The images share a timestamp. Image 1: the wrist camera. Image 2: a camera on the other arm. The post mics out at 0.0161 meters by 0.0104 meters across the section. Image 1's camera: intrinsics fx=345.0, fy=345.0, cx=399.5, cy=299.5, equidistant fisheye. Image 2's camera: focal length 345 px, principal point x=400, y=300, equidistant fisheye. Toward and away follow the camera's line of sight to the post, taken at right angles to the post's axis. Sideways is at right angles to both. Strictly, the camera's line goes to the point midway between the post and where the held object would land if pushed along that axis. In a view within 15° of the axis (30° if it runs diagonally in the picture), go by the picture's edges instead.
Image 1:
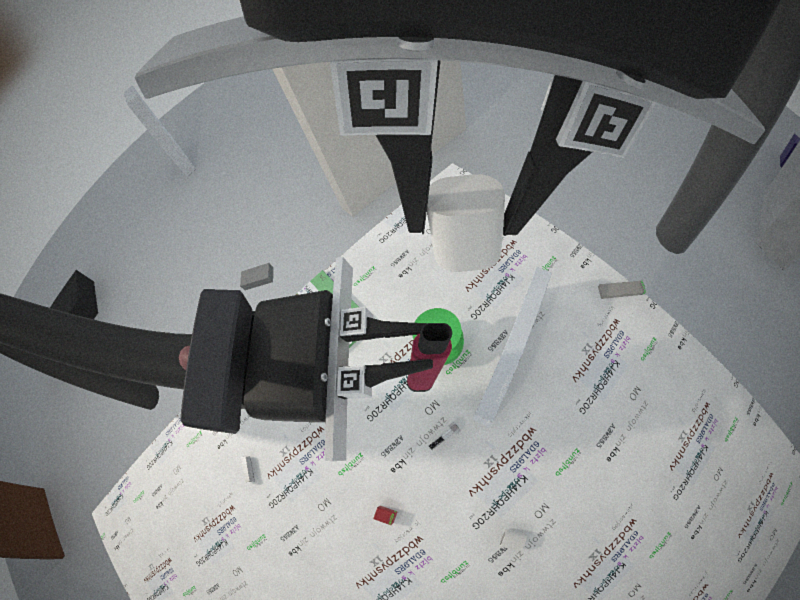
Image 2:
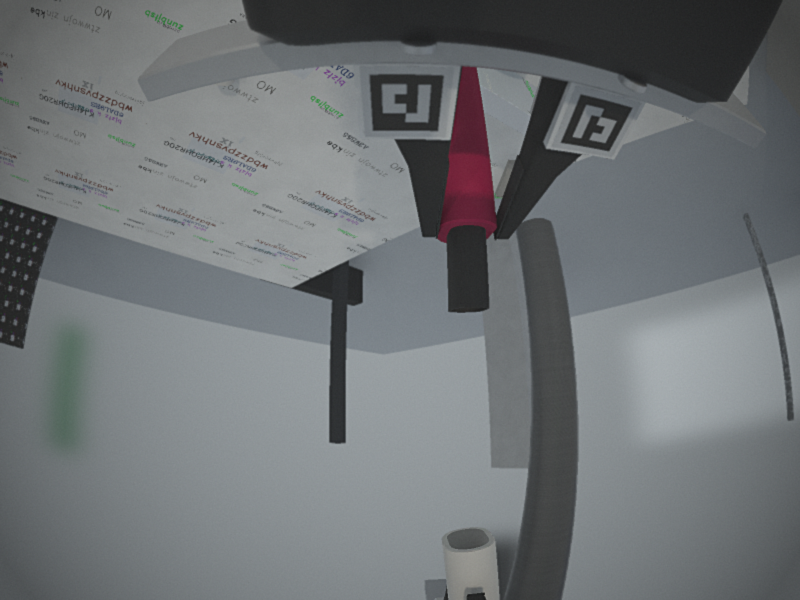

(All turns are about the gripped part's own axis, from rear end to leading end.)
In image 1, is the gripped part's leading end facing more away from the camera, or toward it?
away
